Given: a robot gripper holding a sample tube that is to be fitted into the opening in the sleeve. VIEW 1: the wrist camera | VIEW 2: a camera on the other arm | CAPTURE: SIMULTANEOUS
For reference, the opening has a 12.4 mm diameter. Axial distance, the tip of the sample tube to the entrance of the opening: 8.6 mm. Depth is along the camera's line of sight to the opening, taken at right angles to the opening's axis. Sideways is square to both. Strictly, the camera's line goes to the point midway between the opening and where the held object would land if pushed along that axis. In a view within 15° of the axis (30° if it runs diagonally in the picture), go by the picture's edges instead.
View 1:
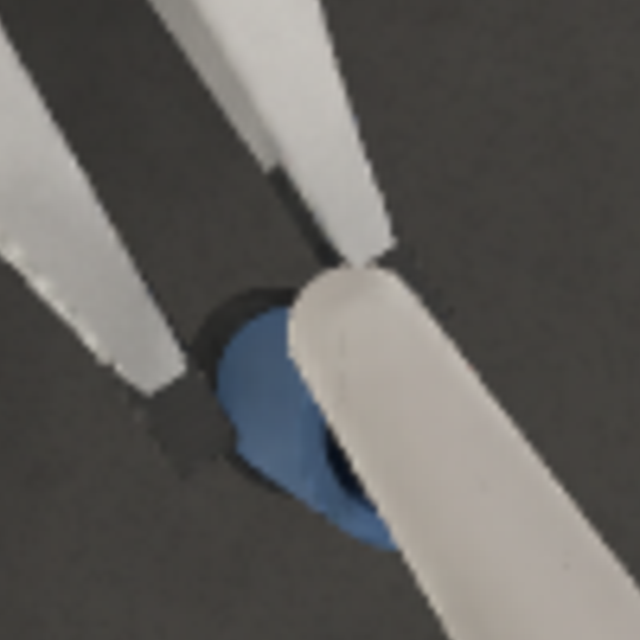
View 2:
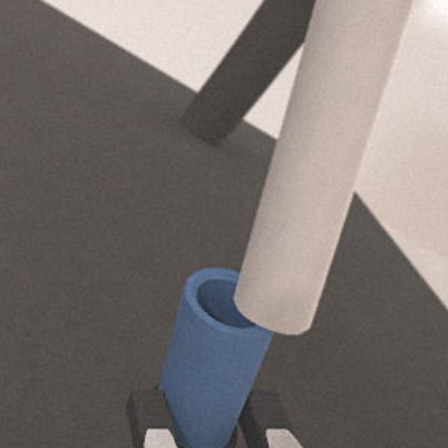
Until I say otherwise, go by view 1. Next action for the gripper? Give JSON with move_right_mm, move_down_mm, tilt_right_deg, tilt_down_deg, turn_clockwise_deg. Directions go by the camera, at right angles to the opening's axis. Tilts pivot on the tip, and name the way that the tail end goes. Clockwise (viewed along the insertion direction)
{"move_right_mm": 5.3, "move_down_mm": 10.2, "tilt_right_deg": -1, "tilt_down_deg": -18, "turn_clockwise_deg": 0}

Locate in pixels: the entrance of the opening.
[397, 443]

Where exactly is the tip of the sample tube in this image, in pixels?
[353, 326]

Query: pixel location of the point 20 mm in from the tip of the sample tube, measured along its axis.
[425, 436]

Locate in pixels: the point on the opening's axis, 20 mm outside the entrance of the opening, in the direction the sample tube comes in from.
[467, 477]

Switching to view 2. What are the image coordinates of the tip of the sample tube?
[269, 315]

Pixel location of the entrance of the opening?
[230, 298]

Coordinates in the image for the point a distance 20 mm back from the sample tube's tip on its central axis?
[302, 203]

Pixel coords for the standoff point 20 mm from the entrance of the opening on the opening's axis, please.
[257, 217]

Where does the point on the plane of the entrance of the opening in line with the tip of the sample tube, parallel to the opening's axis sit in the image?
[256, 348]

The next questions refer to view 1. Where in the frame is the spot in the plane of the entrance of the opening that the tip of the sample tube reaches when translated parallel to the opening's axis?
[329, 319]
